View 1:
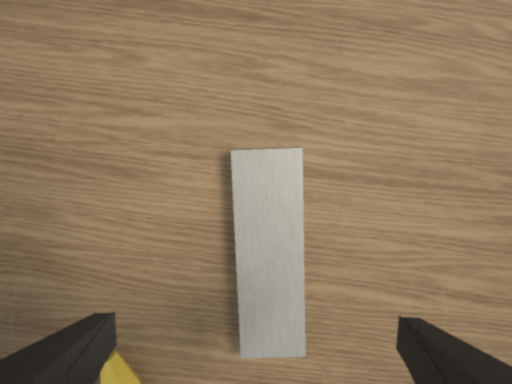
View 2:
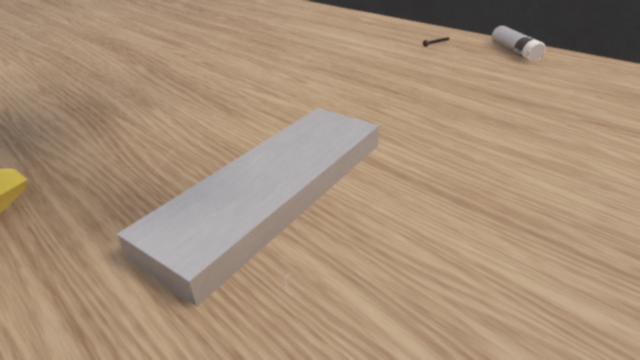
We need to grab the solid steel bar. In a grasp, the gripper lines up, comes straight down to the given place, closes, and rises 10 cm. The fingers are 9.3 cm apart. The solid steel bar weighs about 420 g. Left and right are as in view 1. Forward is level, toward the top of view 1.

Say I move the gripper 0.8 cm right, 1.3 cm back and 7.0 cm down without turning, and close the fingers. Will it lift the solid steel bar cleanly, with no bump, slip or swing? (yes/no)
no

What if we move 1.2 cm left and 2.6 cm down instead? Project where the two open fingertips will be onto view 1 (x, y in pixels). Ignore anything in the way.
(109, 293) and (343, 296)

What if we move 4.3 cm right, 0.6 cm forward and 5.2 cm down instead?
(249, 256) and (450, 259)

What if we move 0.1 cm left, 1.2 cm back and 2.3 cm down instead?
(136, 324) and (370, 328)
